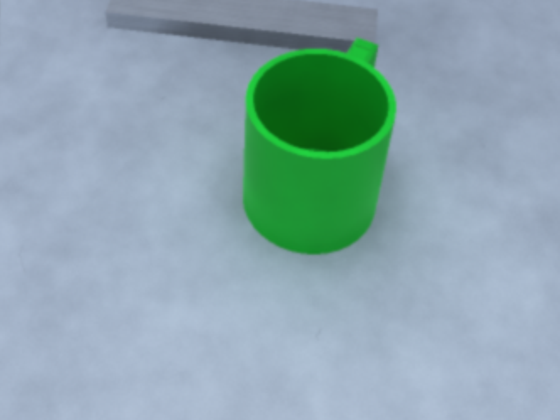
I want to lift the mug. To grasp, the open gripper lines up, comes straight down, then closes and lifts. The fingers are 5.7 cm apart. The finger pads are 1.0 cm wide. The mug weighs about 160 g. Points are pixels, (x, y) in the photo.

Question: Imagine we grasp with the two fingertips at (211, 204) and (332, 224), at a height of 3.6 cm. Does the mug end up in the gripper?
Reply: No
